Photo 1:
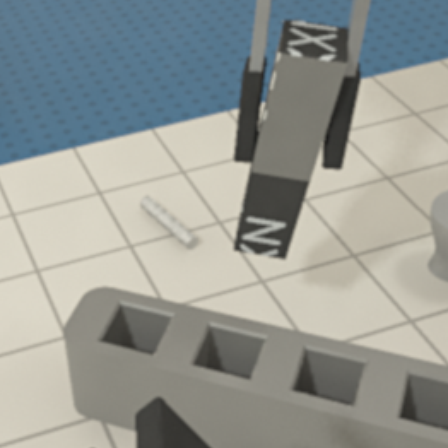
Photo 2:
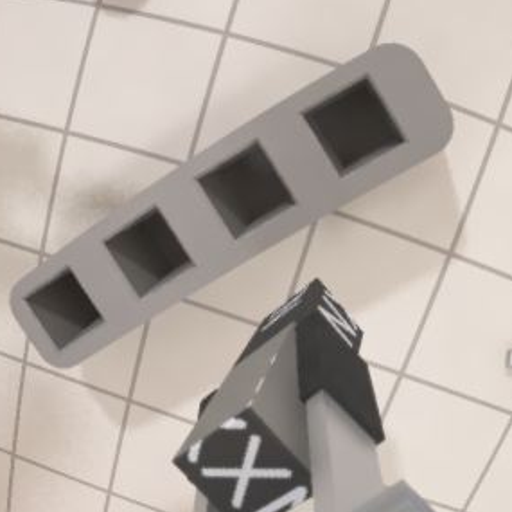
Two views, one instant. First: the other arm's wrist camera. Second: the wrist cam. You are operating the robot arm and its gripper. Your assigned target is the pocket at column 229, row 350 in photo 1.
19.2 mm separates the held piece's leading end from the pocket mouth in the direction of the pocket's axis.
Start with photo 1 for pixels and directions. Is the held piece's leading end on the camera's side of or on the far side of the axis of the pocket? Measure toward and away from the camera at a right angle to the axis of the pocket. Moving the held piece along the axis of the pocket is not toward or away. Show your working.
Tip at [261, 239], pocket at [229, 350]
Gap along the axis ≈ 19.2 mm
Pushed straight in, it lands at [255, 280]
Its miss has a component of 71.4 px away from the camera
Scale that way ≈ 1.91 px/mm
Offset = 71.4 / 1.91 = 37.4 mm
Final answer: Far side

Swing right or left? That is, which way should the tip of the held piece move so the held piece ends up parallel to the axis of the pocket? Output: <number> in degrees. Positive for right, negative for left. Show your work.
Tip at [261, 239]
50 mm back along its center line: [297, 106]
If it were straight, that would be at [281, 102]
The difference has a component of 16.4 px right
At about 3.4 px/mm, that's 16.4 / 3.4 = 4.8 mm
Its rear end leans asin(4.8 / 50) = 6° that way, so its tip points left
Final answer: 6

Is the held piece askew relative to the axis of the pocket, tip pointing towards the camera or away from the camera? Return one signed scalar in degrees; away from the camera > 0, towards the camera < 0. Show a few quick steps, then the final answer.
If it were straight, the held piece would be seen about 53° from end-on
It's seen about 51° from end-on
Its rear end leans 53 - 51 = 2° towards the camera, so its tip points away from the camera
Final answer: 2

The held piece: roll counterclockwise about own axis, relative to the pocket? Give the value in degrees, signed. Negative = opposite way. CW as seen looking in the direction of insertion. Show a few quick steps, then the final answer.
Across its tip, its midline runs from [237, 234] to [285, 243]
Matched to the pocket, that would run from [238, 232] to [284, 245]
So it's rolled about 10° counterclockwise
Final answer: 10

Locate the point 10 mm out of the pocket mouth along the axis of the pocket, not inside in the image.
[232, 329]

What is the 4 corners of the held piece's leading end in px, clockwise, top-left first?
[240, 219], [287, 227], [283, 259], [234, 250]

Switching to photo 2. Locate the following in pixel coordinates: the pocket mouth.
[245, 192]

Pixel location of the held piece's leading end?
[313, 324]

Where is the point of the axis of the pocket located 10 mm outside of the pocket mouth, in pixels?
[238, 196]

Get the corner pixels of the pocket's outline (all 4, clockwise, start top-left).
[195, 180], [256, 141], [295, 204], [234, 241]

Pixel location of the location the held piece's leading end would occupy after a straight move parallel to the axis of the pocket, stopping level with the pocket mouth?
[318, 303]

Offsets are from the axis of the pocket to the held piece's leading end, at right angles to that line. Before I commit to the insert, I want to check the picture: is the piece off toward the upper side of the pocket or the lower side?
It's off toward the lower side in the picture.

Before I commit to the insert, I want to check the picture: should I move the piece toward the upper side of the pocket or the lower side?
Move it toward the upper side in the picture.
